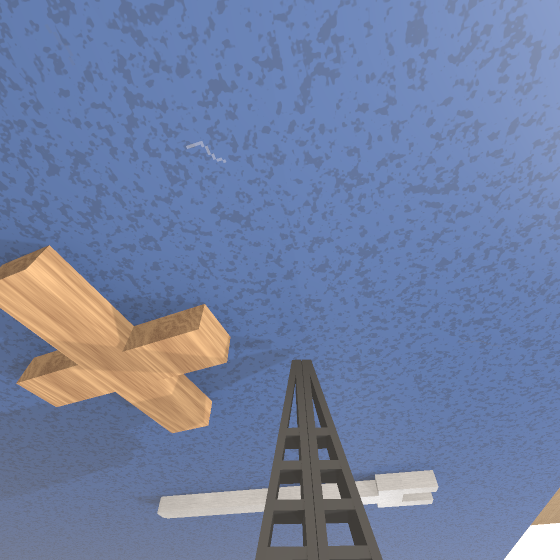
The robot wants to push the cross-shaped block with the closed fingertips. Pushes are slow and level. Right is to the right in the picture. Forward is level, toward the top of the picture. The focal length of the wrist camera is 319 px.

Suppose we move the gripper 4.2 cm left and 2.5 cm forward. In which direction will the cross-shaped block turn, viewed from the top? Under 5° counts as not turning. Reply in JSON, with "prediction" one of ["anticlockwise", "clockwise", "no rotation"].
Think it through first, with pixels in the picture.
The push goes from (301, 364) to (181, 321).
In the picture, it goes mostly left.
The center of mass is at (124, 359). Projected to the push's height, it's at (122, 364).
The push's line passes above the center of mass.
Pushing left, above the center of mass, turns it counterclockwise.
Answer: {"prediction": "anticlockwise"}
